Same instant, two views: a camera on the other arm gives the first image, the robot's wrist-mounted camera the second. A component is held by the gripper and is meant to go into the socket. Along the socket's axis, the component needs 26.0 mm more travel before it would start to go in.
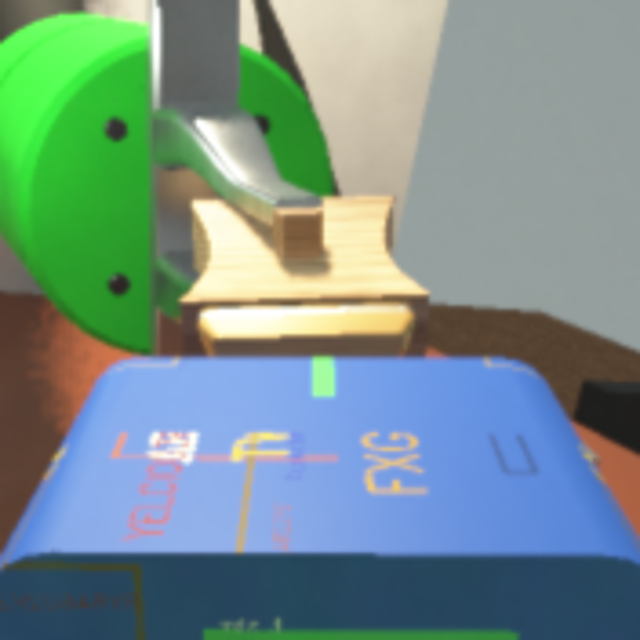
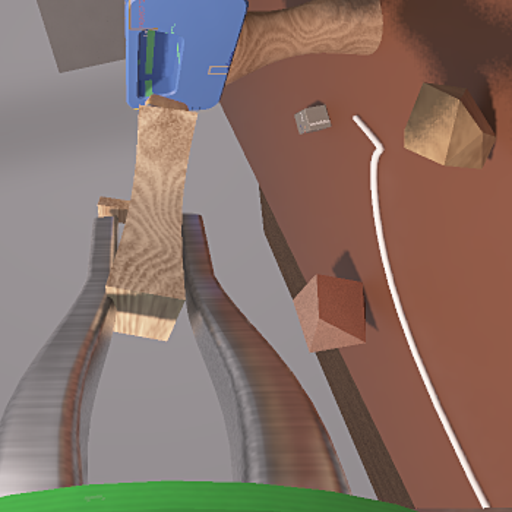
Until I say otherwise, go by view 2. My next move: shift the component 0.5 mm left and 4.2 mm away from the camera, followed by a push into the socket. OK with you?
Not yet. Tilt the component's back end 9.5° right and 4.8° away from the camera, pivoting on its tip. Then make that move, and slide it straight in.
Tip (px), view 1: x=309, y=364
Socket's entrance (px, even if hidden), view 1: x=342, y=438
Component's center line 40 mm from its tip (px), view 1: x=295, y=253
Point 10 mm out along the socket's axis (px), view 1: x=340, y=406
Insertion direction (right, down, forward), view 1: [-0.01, 0.31, -0.95]
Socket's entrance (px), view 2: x=159, y=68
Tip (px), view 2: x=165, y=128
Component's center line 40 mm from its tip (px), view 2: x=147, y=272
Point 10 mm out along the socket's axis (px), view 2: x=160, y=92
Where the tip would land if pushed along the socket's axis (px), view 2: x=159, y=59
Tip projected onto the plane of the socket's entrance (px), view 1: x=308, y=438
